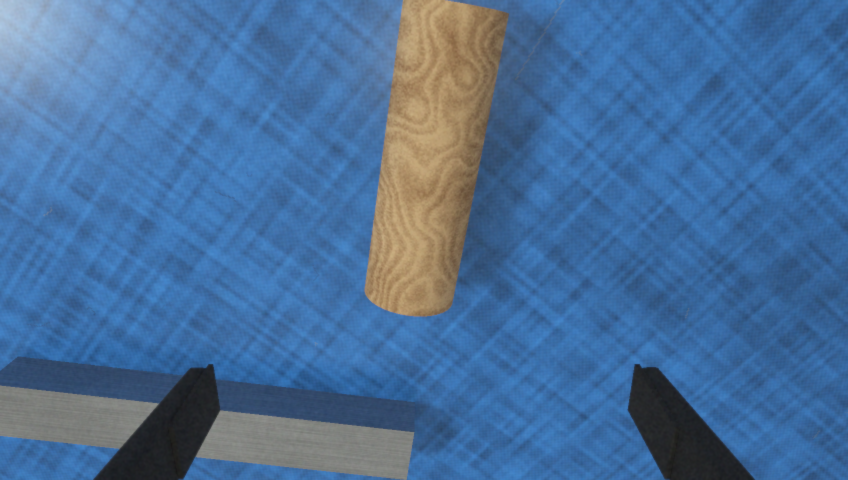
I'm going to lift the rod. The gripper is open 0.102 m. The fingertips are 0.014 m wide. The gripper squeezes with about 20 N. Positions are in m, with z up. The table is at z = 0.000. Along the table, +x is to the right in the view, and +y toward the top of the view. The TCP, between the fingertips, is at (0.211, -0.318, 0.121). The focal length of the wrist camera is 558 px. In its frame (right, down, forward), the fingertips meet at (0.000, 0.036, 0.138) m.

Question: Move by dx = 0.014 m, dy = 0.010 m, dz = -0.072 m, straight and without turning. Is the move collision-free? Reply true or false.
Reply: true

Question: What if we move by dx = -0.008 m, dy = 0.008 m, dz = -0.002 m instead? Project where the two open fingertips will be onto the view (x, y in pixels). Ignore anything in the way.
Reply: (184, 354) and (601, 354)

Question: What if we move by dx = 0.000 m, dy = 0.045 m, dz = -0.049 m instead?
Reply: (255, 164) and (593, 164)

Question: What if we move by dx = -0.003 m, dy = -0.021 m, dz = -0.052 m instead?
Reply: (269, 349) and (563, 349)
